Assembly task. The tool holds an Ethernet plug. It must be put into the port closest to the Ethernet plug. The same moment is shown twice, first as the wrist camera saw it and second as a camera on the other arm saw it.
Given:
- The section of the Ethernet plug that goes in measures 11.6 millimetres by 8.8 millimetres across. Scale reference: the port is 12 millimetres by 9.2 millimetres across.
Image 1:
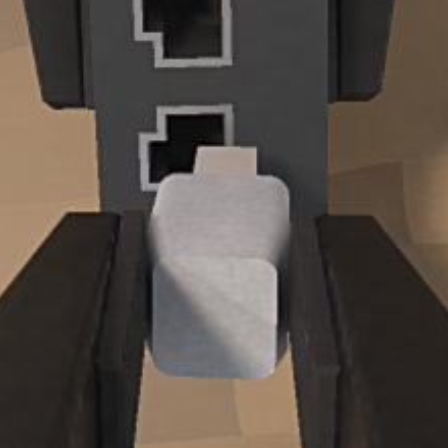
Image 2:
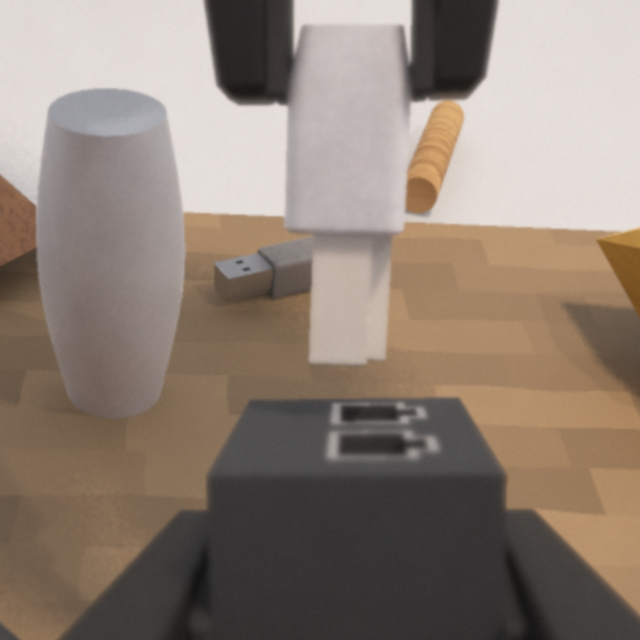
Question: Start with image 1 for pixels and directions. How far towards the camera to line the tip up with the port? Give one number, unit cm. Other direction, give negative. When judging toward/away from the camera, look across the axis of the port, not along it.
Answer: 0.2
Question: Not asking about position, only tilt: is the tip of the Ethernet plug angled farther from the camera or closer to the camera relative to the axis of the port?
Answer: Farther
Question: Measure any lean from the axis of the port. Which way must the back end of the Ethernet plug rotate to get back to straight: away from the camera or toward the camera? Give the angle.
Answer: Away from the camera, 5°
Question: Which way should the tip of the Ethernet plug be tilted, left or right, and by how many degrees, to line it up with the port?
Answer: Left, 3 degrees
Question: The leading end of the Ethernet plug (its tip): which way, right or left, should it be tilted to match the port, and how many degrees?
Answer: Left, 3°
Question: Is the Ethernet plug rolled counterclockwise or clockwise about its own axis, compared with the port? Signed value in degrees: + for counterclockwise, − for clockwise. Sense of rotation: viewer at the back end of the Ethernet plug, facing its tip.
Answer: -2
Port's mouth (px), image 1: (195, 161)
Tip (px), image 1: (227, 194)
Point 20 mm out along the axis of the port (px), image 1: (196, 227)
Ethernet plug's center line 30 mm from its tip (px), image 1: (217, 289)
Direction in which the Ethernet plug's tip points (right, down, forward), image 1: [0.15, -0.24, 0.96]
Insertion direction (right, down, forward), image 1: [0.09, -0.32, 0.94]
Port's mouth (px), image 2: (369, 413)
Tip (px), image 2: (339, 355)
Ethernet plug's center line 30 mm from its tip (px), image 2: (350, 95)
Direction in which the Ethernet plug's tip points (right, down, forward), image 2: [-0.01, 0.96, 0.29]
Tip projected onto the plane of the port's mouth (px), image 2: (340, 411)
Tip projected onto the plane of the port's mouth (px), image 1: (225, 173)
